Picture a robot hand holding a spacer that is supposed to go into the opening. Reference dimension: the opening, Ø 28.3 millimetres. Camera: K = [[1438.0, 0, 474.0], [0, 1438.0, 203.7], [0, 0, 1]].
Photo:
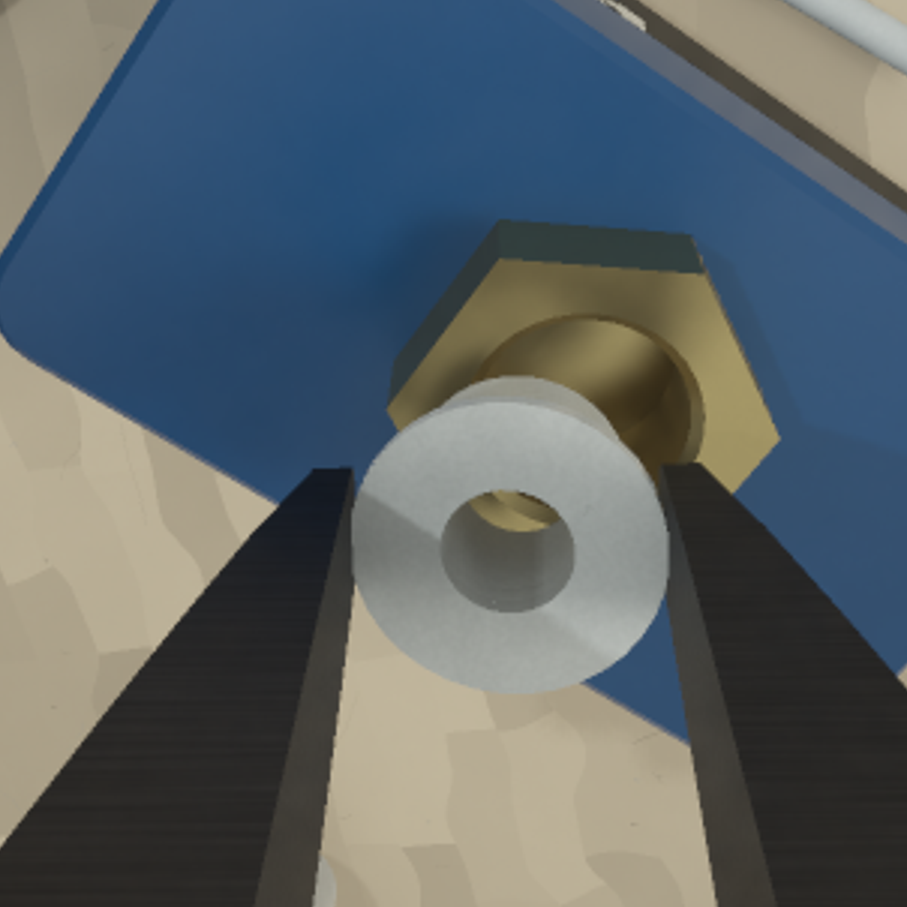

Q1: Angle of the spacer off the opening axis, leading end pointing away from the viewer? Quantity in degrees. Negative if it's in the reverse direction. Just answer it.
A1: 6
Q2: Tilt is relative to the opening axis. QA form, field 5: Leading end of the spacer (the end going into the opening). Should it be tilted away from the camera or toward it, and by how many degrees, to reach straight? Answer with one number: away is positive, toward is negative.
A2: -6°
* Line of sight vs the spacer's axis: 26 deg
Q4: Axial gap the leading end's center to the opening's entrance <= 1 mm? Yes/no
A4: No
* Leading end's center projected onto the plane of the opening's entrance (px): [519, 451]
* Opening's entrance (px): [583, 424]
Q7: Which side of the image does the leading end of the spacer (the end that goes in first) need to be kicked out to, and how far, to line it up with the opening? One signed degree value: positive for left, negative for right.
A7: 5°
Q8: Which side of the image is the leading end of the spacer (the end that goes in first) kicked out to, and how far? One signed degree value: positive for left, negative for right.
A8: -5°
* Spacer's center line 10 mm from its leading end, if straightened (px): [521, 519]
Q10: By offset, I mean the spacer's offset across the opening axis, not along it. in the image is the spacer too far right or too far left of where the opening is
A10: too far left
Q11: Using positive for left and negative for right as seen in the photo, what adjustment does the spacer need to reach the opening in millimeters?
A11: -8.6 mm
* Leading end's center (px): [520, 476]
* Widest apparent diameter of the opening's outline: 218 px
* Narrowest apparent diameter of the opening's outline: 192 px
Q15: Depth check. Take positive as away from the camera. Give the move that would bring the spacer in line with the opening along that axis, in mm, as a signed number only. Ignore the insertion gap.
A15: -3.4
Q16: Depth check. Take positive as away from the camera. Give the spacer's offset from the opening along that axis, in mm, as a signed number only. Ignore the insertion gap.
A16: +3.4
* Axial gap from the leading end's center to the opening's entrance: 6.1 mm
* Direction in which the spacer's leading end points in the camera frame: [0.10, -0.26, 0.96]
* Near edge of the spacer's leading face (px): [513, 376]
